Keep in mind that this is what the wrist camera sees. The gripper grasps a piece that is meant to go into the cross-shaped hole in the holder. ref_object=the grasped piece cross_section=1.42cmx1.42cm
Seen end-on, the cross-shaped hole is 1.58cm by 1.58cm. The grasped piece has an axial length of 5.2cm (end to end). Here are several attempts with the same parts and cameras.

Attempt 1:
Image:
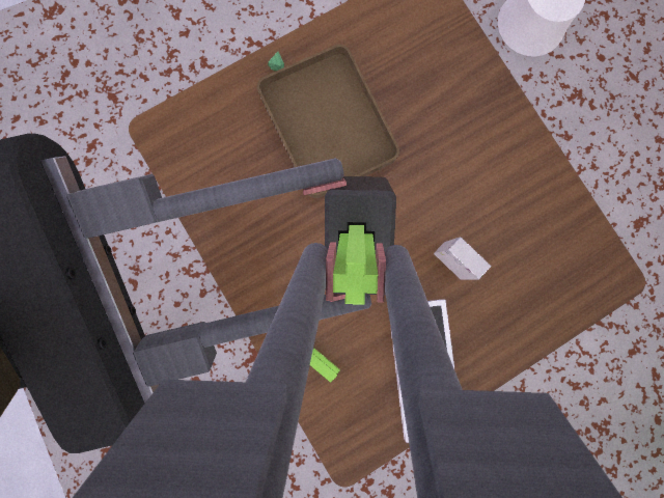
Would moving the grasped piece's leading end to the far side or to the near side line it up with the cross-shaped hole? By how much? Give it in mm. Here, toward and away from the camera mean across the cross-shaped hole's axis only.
0.0 mm
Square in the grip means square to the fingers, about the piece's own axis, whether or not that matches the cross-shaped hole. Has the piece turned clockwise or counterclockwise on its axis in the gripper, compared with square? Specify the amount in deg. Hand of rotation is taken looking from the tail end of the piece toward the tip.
0.0°
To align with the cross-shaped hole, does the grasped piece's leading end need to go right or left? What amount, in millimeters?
0.0 mm

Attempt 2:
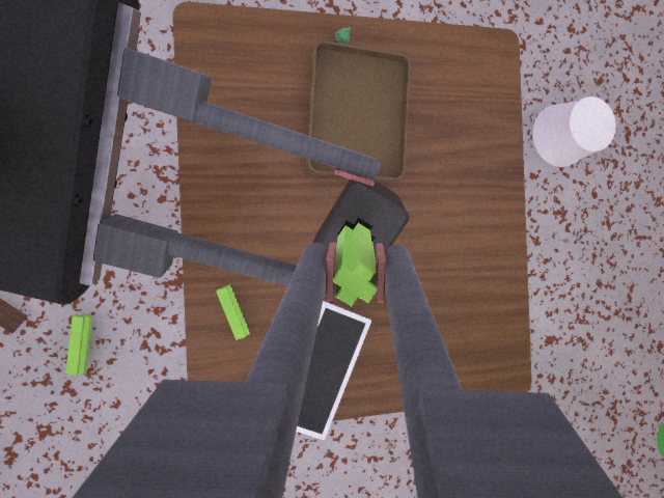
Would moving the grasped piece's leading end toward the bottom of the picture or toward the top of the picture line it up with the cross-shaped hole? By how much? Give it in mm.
down, 1.6 mm
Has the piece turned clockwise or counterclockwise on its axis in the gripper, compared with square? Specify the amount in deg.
clockwise, 31.7°
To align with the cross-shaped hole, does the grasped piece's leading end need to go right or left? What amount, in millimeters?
right, 0.5 mm
